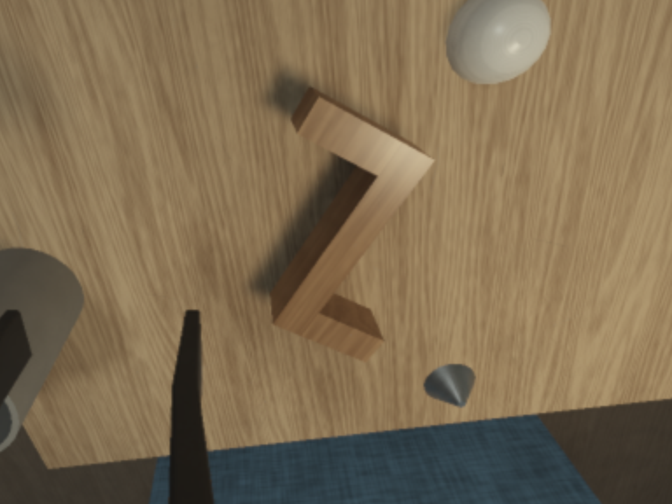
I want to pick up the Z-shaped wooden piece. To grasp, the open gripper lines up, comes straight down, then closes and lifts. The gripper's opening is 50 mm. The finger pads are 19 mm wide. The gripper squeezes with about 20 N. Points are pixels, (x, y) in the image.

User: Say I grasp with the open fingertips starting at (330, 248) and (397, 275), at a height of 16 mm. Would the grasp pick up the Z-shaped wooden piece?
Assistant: No
